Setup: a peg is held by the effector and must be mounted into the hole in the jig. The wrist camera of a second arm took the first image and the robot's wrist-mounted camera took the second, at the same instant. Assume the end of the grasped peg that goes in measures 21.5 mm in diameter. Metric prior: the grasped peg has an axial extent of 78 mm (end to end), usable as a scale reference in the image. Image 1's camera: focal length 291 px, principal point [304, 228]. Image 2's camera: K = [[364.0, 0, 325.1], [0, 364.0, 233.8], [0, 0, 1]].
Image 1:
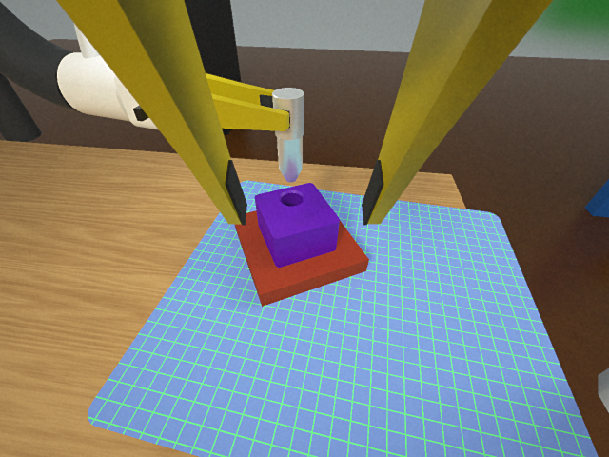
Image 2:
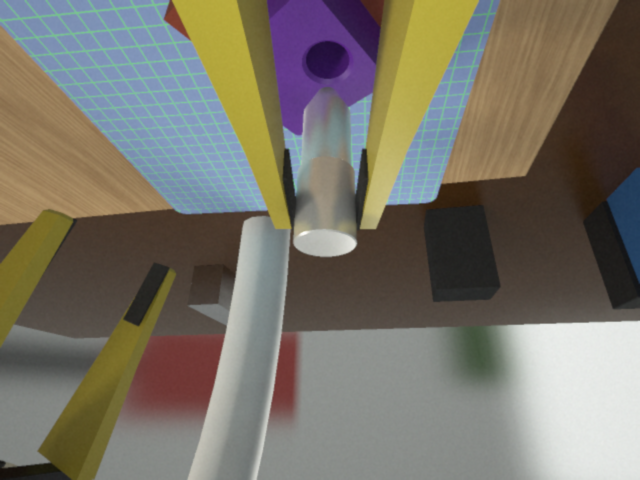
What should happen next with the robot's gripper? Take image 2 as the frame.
It's lined up and straight, so guide it straight in.
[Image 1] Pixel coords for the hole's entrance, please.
[291, 197]
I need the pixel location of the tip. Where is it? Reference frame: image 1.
[291, 179]
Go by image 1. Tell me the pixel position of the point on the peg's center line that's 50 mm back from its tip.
[289, 128]
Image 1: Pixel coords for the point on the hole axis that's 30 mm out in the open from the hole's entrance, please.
[291, 171]
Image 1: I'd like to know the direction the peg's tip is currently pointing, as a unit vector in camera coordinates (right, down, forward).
[0.00, 0.73, 0.69]
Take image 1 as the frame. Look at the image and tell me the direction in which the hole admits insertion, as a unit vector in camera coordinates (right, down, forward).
[-0.01, 0.73, 0.68]
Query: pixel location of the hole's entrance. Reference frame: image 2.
[327, 63]
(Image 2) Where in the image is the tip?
[327, 95]
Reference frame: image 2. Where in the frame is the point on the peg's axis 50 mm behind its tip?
[326, 182]
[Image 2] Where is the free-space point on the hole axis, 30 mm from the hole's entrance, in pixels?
[327, 108]
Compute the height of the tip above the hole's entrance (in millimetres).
22 mm
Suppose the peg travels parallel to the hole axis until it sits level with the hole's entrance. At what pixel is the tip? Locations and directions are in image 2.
[327, 63]
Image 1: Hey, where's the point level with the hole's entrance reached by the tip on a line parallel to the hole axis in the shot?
[291, 197]
